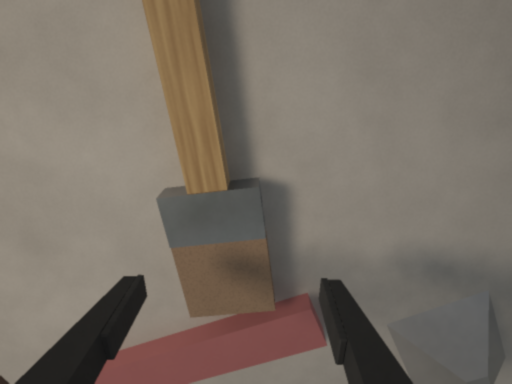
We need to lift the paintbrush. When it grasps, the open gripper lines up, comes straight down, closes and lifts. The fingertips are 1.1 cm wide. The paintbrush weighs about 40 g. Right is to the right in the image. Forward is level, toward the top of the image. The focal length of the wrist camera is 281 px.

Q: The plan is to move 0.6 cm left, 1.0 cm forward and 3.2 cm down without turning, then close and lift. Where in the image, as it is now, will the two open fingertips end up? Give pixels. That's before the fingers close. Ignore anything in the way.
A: (156, 223) and (296, 225)

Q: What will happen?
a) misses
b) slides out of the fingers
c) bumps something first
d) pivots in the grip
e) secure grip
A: e

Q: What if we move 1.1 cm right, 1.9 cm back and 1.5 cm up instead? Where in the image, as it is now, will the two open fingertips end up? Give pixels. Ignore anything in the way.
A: (168, 354) and (353, 358)

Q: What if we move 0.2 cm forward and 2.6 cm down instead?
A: (165, 245) and (308, 247)

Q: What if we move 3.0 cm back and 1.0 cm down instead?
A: (163, 322) and (309, 325)
